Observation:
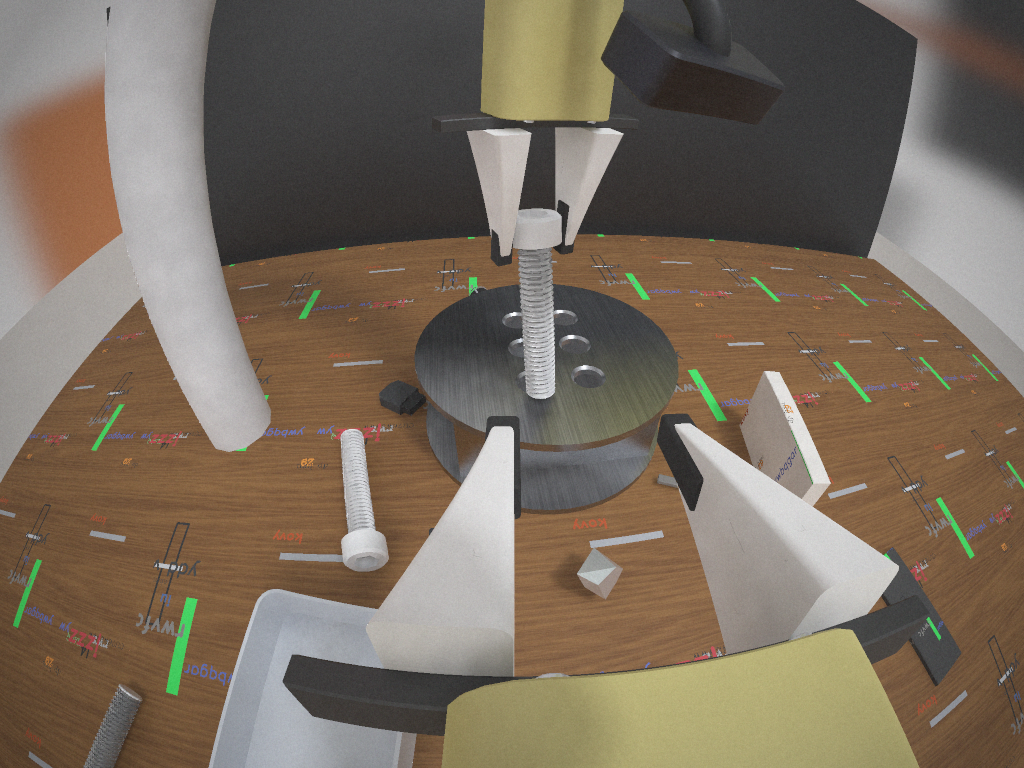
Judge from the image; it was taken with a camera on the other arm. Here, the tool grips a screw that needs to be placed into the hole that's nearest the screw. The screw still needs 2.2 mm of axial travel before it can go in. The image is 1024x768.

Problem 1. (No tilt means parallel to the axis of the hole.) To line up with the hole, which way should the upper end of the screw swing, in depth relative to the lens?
Toward the lens
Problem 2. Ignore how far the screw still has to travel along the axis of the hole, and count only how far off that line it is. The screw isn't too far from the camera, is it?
No, it isn't.
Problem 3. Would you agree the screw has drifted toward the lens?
Yes
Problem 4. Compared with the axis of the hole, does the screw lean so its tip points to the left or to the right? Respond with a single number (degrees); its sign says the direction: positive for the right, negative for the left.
+5
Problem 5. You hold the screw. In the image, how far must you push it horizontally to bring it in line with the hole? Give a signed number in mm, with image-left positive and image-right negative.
+5.4 mm
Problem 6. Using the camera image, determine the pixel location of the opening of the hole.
(533, 381)
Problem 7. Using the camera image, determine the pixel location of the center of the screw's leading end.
(540, 390)
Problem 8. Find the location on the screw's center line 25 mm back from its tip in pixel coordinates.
(539, 358)
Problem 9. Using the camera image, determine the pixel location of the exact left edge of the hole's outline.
(518, 380)
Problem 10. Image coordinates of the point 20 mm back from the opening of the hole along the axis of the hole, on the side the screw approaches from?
(534, 358)
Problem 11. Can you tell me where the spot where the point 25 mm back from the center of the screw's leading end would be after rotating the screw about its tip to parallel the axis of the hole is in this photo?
(542, 361)
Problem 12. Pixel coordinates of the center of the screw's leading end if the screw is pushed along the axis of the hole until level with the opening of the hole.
(540, 393)
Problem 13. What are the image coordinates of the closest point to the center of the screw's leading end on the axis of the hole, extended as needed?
(533, 378)
